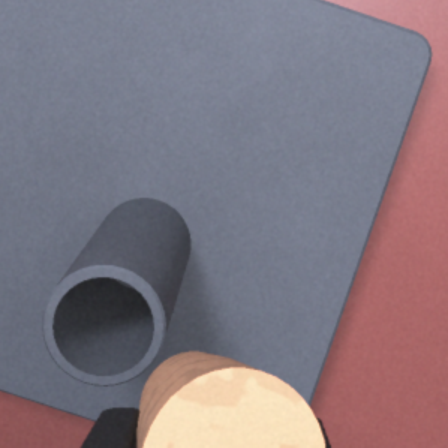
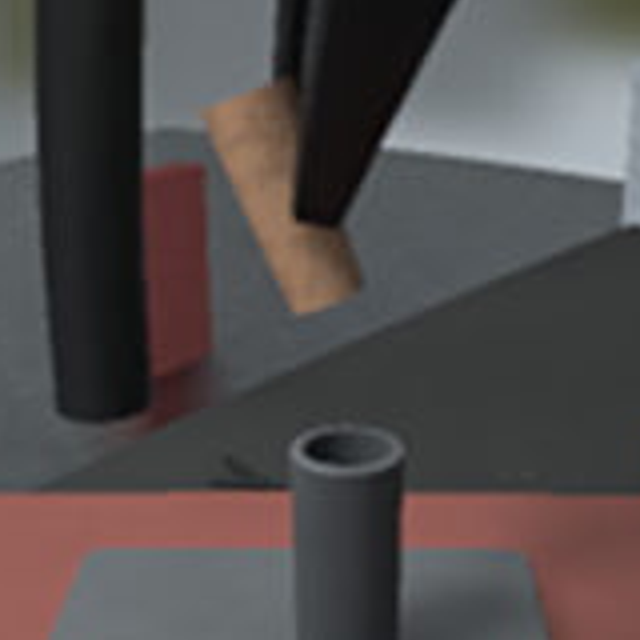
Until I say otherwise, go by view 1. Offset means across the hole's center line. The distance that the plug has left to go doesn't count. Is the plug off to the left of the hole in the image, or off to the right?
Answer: It's off to the right.
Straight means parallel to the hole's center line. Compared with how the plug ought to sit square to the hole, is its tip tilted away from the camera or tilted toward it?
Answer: Away from the camera
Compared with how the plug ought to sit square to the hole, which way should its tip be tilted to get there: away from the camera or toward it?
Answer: Toward it
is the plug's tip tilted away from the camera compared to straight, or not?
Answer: yes
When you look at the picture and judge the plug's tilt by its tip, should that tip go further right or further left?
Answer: The tip should go further right.
